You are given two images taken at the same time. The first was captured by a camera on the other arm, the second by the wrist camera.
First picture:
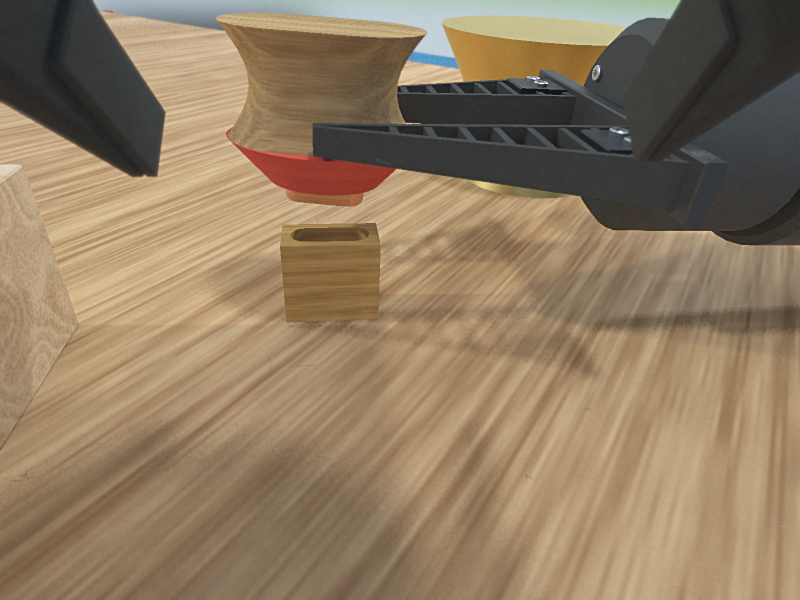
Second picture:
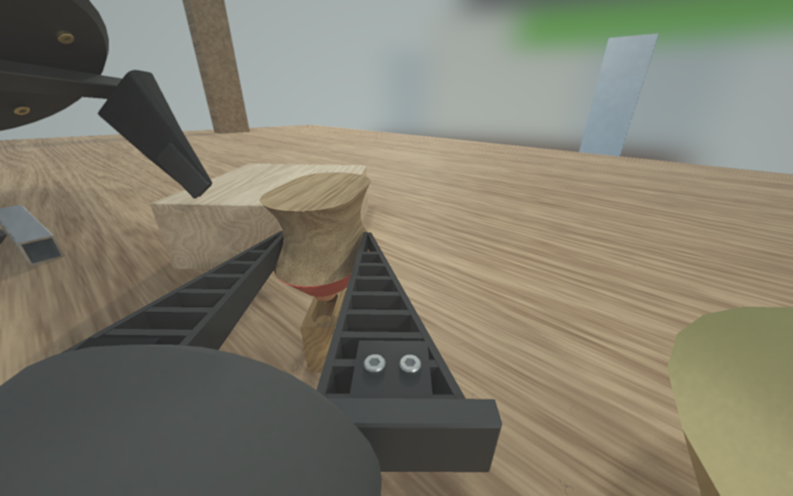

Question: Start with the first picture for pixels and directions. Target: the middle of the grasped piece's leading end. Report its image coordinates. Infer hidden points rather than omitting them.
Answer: [324, 199]
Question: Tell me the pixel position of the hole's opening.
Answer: [330, 234]
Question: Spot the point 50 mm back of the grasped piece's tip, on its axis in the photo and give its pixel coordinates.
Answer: [323, 25]
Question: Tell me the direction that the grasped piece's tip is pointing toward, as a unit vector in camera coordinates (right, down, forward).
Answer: [-0.06, 0.84, 0.55]
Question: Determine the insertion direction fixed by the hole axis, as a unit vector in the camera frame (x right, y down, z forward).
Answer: [-0.04, 0.83, 0.55]
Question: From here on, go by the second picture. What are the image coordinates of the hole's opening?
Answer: [325, 306]
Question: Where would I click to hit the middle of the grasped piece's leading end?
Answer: [331, 287]
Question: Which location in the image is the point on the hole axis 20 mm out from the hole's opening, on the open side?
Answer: [321, 272]
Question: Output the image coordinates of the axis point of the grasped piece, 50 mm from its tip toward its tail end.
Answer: [321, 188]
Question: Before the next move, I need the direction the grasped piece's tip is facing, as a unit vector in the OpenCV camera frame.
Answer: [-0.02, 0.89, 0.46]
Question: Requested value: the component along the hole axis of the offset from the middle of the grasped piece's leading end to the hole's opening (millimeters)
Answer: 10.7 mm
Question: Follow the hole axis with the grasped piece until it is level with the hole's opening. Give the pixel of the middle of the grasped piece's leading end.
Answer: [333, 304]
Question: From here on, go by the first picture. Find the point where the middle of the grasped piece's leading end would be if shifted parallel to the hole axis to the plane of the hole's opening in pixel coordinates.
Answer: [325, 229]
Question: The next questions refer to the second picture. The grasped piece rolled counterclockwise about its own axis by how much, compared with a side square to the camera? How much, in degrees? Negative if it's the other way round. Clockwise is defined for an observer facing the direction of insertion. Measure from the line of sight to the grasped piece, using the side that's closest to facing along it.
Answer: -27
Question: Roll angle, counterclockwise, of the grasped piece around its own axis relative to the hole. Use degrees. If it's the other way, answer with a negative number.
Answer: -12
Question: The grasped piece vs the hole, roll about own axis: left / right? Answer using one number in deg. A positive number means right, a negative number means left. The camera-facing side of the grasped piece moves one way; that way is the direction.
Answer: -12
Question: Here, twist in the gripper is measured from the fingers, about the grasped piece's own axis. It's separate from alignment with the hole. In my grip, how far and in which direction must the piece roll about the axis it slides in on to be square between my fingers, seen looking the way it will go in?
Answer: 12° counterclockwise
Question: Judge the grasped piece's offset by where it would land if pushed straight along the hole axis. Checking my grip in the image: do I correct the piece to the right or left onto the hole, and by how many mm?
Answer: Left, 4.1 mm
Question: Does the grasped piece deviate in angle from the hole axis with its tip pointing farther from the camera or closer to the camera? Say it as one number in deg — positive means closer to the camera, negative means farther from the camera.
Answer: -1
